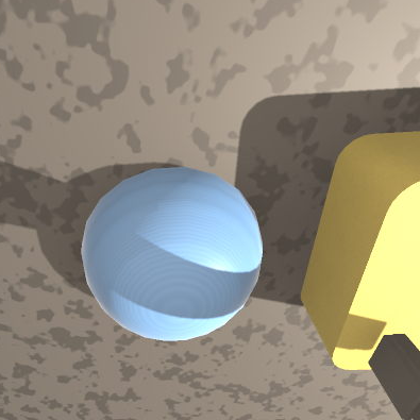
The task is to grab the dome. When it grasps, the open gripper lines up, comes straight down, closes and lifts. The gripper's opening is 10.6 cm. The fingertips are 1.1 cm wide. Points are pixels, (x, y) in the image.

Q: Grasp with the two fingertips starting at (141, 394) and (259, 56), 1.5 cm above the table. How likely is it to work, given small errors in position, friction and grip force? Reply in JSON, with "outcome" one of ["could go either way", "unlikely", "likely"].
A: {"outcome": "could go either way"}
